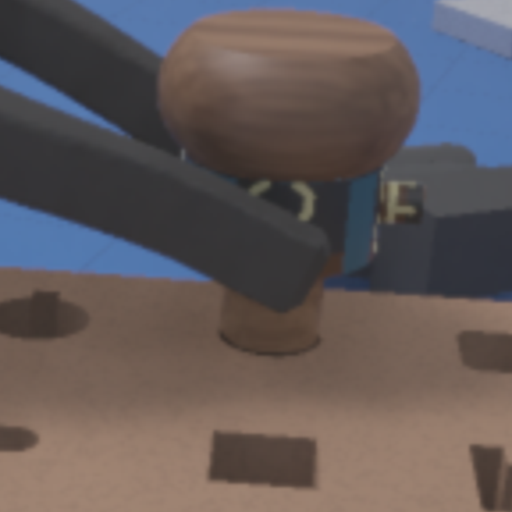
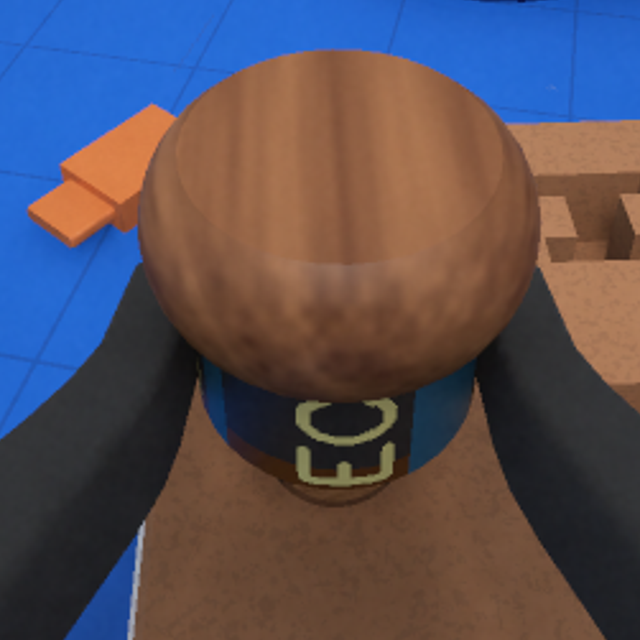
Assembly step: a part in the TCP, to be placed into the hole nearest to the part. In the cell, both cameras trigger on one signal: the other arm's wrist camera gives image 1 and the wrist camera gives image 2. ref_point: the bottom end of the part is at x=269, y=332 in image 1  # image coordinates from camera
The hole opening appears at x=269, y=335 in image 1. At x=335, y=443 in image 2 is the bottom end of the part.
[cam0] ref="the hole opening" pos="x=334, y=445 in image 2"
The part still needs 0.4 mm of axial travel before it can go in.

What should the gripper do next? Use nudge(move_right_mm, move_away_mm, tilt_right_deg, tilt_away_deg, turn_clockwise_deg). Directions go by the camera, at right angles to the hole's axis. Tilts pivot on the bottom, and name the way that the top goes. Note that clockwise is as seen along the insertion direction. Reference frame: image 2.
nudge(-0.1, 0.1, 0, 0, 0)
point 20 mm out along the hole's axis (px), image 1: x=281, y=203
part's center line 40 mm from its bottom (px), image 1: x=291, y=57
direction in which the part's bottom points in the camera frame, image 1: [-0.03, 0.89, 0.46]
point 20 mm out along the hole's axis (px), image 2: x=334, y=325
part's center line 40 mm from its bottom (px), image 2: x=339, y=172
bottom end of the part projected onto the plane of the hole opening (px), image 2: x=335, y=446
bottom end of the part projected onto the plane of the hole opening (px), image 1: x=269, y=335
